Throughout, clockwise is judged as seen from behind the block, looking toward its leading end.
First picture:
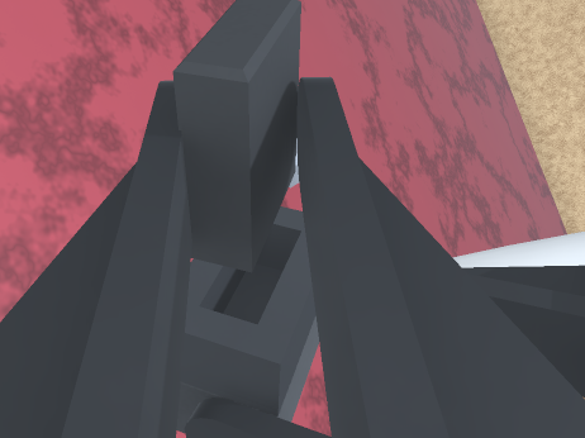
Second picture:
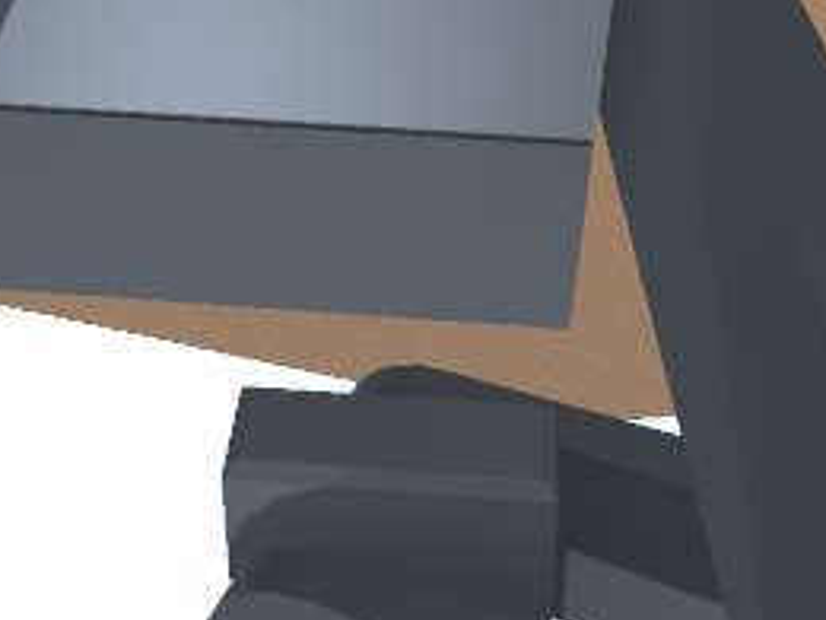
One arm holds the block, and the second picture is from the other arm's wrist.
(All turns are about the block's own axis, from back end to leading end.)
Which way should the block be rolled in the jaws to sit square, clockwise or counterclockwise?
counterclockwise
